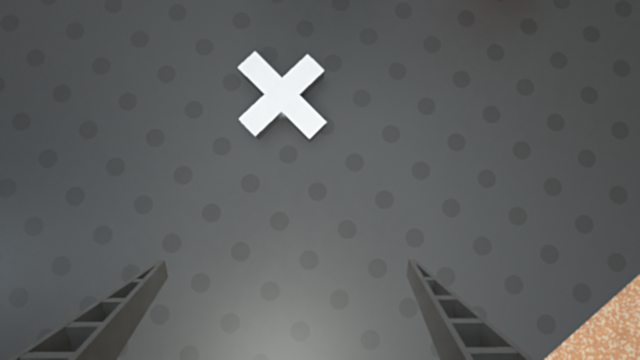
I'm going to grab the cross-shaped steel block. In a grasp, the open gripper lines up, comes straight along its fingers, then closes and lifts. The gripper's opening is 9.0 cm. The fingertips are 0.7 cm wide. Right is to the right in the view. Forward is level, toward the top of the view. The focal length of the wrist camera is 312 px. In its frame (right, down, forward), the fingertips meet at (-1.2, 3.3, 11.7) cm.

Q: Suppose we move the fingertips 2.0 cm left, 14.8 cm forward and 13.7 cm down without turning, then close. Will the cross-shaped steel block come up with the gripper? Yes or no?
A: No

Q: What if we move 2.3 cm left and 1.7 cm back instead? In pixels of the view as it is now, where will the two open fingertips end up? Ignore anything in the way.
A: (99, 315) and (345, 313)

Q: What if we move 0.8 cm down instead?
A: (176, 265) and (401, 263)

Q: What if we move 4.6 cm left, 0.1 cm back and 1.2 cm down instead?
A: (66, 267) and (288, 266)

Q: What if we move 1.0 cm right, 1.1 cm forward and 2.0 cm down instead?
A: (213, 233) and (416, 232)
